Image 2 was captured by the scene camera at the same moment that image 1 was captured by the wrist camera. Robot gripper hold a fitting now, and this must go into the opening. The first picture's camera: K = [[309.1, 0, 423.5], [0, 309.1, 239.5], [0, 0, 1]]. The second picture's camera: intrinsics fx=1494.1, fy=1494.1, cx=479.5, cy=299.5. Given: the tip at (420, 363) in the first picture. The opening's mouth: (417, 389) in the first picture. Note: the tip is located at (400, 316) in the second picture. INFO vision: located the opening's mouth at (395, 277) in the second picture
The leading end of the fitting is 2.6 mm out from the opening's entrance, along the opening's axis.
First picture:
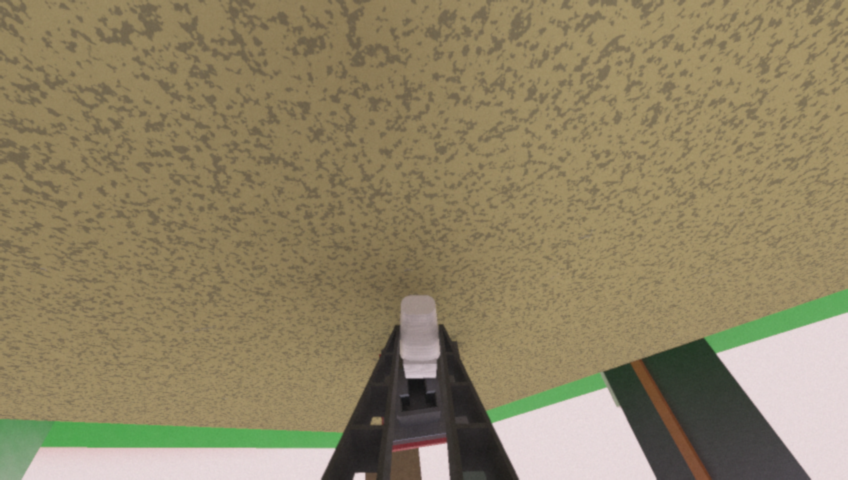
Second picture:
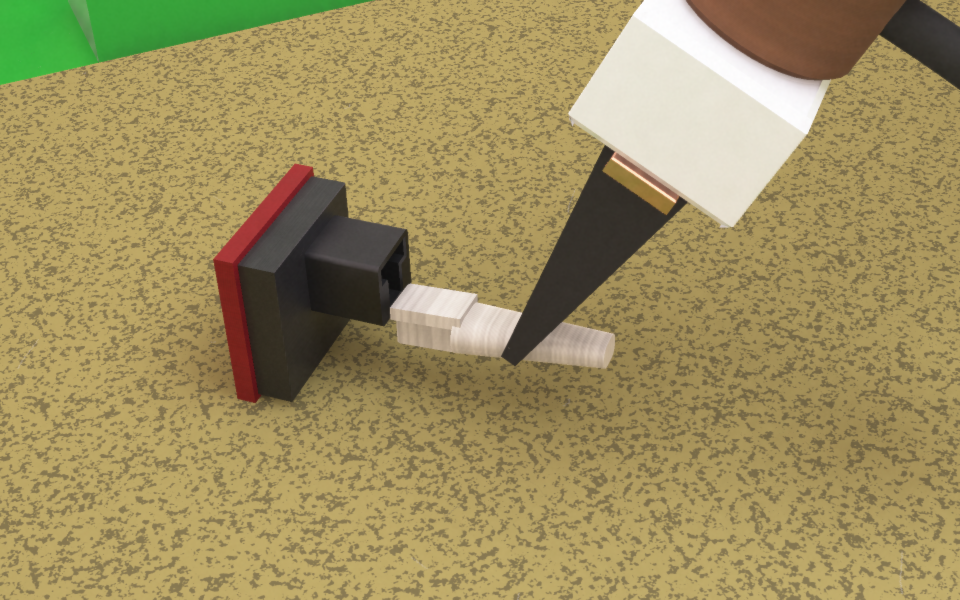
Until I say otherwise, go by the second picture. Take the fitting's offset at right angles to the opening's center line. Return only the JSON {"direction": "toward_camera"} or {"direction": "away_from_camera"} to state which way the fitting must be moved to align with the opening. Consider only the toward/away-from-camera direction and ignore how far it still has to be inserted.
{"direction": "toward_camera"}
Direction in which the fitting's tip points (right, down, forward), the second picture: [-0.94, -0.15, 0.30]
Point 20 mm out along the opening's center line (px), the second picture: (446, 288)
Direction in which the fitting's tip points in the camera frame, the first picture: [0.01, 0.63, 0.78]
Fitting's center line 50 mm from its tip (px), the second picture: (530, 338)
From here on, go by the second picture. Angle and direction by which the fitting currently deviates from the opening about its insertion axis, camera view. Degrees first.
7° clockwise
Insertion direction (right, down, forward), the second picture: [-0.93, -0.20, 0.30]
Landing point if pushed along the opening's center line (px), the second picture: (393, 315)
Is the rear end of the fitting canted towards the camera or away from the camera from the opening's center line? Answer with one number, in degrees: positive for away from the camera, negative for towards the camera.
0
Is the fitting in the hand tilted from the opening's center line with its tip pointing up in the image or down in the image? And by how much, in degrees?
Down, 3°
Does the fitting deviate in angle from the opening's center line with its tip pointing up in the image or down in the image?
Down
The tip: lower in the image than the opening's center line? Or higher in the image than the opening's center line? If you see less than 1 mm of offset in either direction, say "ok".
Lower
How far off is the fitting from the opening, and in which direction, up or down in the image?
13.3 mm down
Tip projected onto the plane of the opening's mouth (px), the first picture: (420, 364)
